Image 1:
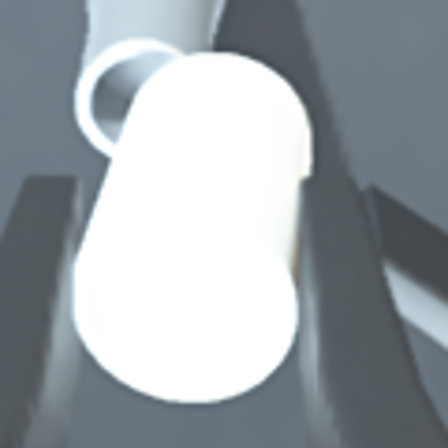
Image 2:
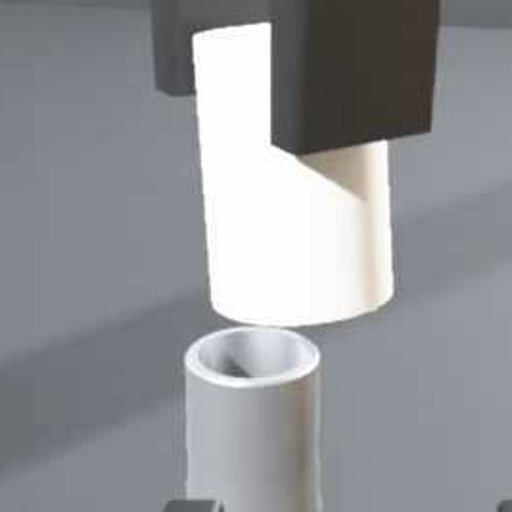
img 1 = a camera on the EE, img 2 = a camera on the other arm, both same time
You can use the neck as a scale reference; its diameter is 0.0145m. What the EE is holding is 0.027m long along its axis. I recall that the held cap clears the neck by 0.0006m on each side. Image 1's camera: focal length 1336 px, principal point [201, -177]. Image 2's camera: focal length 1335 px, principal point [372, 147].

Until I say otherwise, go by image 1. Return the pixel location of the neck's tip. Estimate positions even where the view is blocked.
[142, 104]
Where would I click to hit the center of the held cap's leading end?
[219, 137]
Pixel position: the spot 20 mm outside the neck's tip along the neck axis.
[131, 207]
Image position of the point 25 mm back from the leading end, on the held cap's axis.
[185, 287]
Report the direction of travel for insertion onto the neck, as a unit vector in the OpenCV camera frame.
[0.01, -0.28, 0.96]
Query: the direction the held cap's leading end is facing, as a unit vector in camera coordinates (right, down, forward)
[0.12, -0.27, 0.95]
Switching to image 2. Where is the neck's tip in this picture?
[252, 353]
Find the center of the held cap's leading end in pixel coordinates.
[302, 297]
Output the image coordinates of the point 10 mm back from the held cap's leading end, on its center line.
[297, 202]
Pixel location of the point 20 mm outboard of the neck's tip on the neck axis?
[250, 178]
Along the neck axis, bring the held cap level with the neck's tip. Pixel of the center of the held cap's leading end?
[302, 379]
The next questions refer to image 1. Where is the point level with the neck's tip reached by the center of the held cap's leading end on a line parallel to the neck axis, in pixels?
[219, 93]
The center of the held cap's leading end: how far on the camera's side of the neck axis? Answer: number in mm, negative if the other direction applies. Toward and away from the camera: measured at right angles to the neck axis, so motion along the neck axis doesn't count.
1.8
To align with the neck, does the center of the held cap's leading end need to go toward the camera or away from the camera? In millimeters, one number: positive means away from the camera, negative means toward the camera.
1.8
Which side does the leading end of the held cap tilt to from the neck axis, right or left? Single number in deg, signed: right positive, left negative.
7
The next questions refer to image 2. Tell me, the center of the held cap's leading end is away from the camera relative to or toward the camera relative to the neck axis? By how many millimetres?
toward, 6.4 mm
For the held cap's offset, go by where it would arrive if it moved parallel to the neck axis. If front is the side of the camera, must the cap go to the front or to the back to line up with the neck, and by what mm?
To the back, 6.4 mm.
